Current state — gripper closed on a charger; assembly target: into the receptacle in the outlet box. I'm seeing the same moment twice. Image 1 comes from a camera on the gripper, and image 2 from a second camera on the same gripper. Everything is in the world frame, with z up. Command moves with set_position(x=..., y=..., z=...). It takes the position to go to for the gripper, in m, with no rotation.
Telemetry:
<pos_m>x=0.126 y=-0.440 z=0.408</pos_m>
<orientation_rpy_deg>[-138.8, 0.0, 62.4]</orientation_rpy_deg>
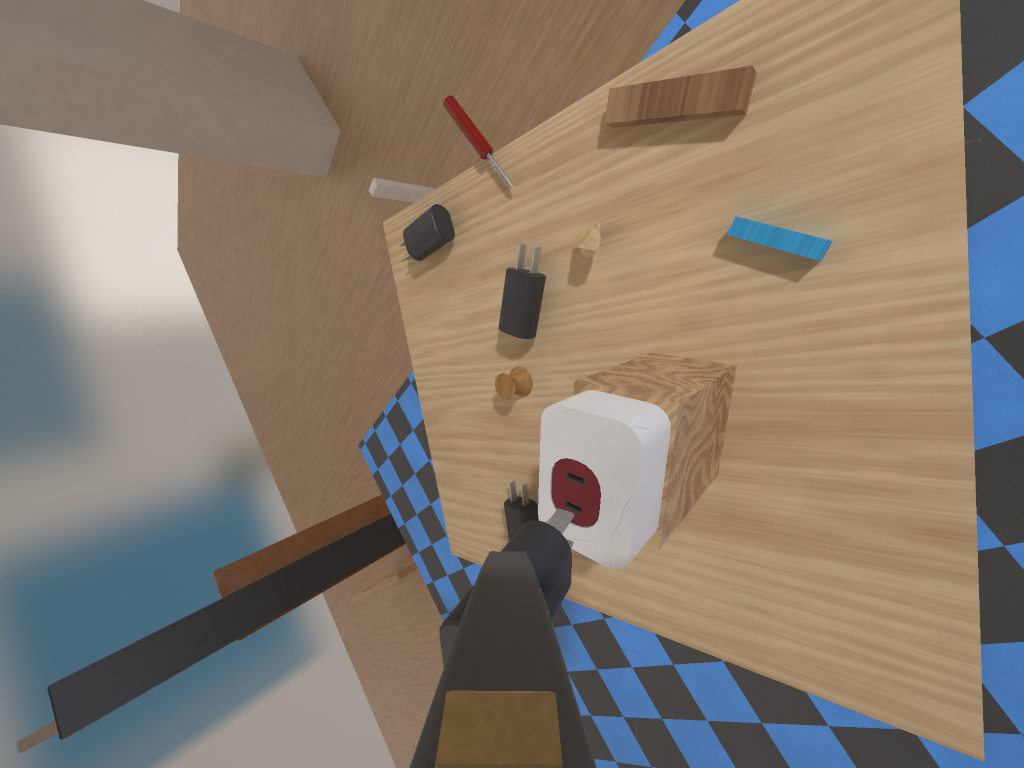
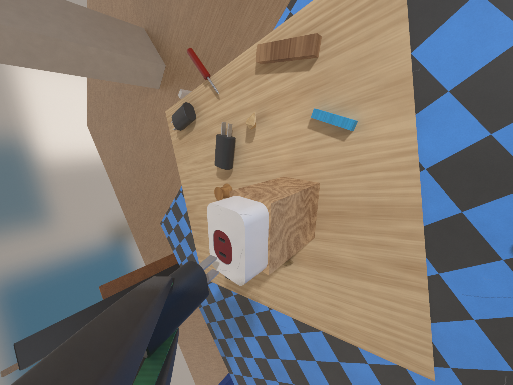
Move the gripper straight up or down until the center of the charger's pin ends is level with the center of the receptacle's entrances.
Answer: set_position(x=0.126, y=-0.440, z=0.398)
